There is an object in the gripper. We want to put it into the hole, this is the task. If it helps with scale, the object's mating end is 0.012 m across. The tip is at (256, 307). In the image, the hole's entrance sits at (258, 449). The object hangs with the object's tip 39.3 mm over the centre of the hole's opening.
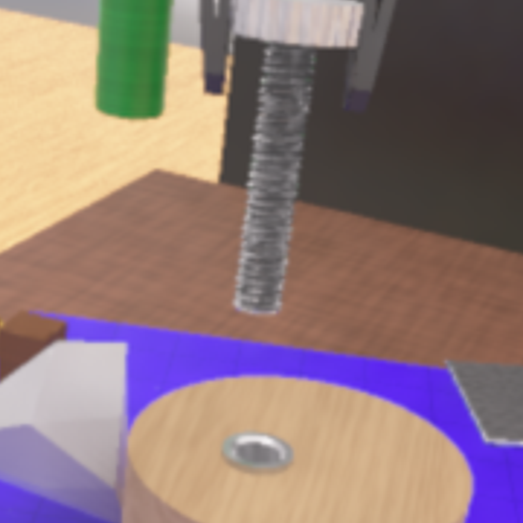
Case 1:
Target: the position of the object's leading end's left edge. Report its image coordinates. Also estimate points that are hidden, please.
(233, 304)
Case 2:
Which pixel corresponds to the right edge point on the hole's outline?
(281, 452)
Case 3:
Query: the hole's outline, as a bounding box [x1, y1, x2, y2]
[235, 438, 281, 461]
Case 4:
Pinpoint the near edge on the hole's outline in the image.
(256, 461)
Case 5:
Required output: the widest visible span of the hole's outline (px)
47
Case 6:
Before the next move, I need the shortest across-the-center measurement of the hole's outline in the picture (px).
23
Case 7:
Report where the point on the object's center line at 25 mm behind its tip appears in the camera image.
(270, 205)
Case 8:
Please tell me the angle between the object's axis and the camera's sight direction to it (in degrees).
73
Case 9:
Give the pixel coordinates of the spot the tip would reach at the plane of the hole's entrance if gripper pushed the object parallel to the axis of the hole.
(238, 446)
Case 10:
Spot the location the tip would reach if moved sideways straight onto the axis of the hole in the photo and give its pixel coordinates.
(278, 311)
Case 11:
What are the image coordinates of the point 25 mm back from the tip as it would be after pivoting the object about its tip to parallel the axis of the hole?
(270, 207)
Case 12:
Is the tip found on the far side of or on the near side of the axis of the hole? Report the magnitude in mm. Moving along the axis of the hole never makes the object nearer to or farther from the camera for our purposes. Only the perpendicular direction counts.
0 mm
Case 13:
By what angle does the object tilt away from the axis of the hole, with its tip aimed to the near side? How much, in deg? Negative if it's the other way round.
5
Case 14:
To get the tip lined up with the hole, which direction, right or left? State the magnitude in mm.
5 mm right
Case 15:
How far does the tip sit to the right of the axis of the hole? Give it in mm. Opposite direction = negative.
-5
